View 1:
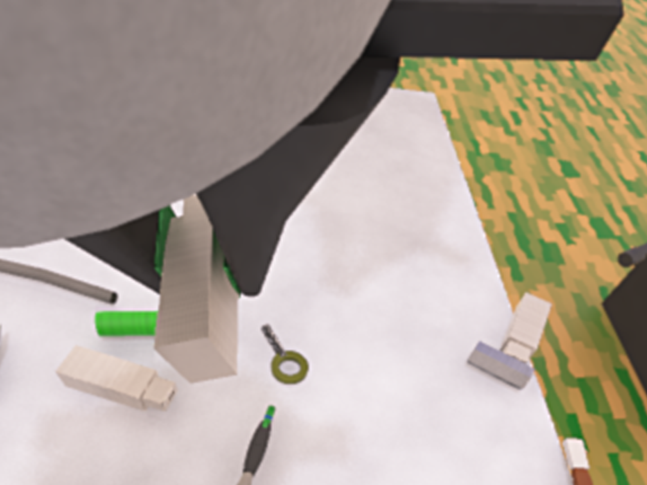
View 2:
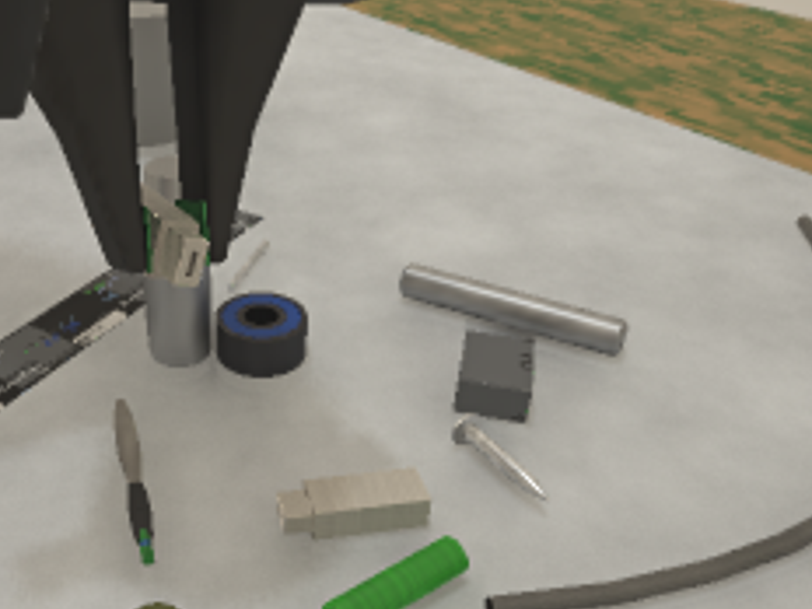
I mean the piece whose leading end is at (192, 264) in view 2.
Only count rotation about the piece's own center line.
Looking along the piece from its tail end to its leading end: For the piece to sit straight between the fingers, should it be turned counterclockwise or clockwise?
clockwise
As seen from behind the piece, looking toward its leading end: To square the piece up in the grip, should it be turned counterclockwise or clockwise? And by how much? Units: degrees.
clockwise, 13°
